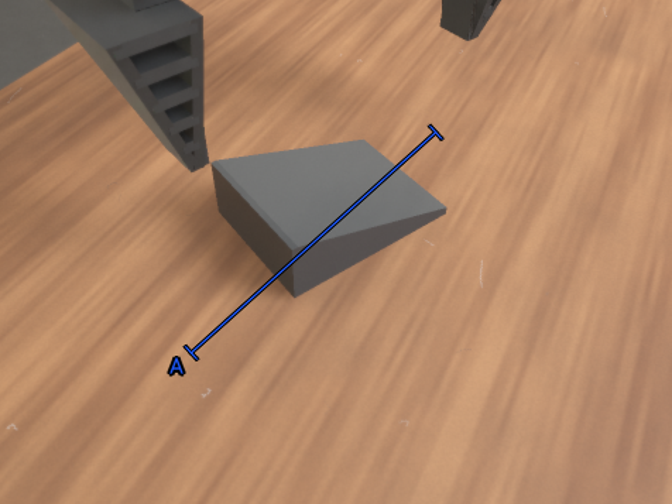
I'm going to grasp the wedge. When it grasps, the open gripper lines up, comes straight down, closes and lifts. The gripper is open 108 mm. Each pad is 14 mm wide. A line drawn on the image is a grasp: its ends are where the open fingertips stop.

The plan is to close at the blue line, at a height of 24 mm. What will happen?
The fingers miss it, and close on air.
